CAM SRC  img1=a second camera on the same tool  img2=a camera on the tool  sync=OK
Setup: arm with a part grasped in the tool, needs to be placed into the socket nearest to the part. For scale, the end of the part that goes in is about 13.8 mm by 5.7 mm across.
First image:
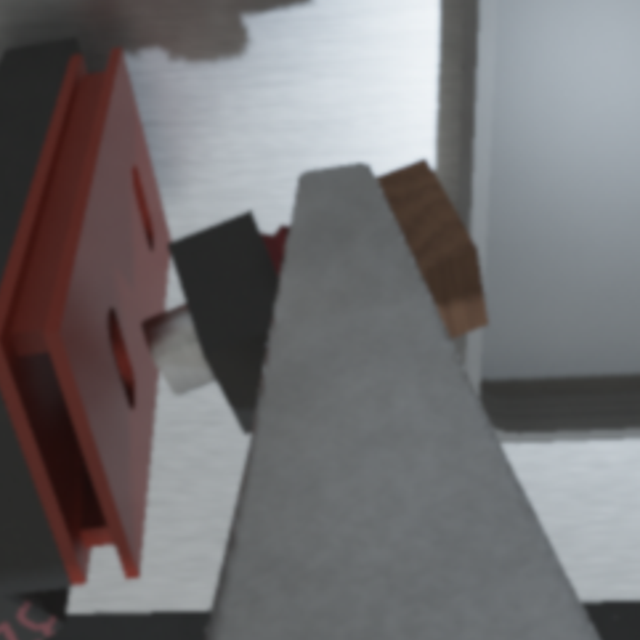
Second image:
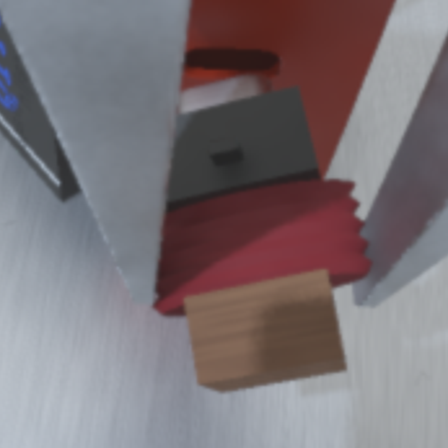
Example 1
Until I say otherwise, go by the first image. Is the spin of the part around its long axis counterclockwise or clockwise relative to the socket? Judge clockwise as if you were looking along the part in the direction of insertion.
counterclockwise
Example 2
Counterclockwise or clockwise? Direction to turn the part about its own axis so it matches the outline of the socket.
clockwise
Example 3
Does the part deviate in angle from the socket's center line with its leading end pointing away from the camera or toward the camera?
toward
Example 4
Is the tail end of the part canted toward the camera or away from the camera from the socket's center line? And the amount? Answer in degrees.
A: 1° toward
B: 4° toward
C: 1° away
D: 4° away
D
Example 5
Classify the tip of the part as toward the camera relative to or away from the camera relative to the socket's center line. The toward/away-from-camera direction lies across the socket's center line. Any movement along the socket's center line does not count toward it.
away
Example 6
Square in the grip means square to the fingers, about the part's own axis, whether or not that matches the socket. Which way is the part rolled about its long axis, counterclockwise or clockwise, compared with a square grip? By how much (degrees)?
counterclockwise, 19°
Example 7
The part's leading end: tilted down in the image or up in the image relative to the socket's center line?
down
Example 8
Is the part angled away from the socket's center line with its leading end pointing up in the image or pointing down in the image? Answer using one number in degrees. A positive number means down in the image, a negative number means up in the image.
13
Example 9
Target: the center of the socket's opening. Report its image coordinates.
(122, 358)
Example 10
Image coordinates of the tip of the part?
(158, 359)
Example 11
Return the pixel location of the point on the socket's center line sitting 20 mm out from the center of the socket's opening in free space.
(282, 336)
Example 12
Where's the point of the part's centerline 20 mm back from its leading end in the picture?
(308, 300)
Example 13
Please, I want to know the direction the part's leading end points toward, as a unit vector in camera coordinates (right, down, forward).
[-0.93, 0.37, 0.00]
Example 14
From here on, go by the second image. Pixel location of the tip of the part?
(221, 90)
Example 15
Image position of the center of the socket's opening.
(231, 64)
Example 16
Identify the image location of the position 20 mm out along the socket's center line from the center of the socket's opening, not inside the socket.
(244, 180)
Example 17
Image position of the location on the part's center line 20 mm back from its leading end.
(250, 225)
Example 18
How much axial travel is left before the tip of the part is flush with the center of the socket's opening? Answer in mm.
4.2 mm
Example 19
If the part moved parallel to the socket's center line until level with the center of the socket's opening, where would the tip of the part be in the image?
(219, 68)
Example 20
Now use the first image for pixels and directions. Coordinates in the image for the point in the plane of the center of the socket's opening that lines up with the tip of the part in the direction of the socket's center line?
(125, 364)
